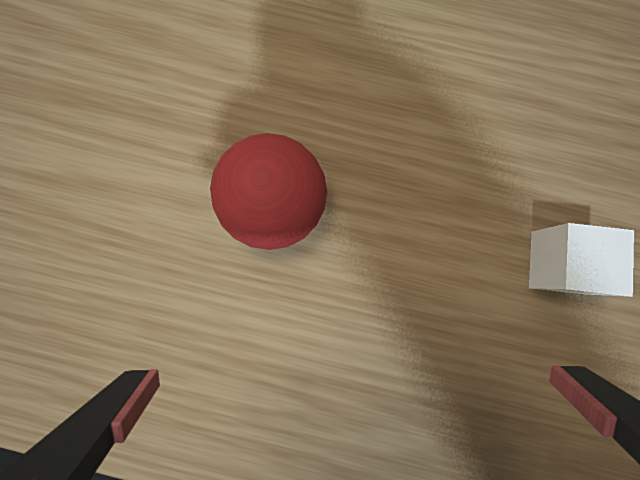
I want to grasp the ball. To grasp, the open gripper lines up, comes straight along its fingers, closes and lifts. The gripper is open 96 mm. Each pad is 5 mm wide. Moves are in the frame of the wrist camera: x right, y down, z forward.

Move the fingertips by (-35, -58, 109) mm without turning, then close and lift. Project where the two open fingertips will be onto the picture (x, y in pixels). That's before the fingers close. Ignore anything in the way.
(179, 192) and (362, 192)

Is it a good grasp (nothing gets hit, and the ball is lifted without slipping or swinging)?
Yes.
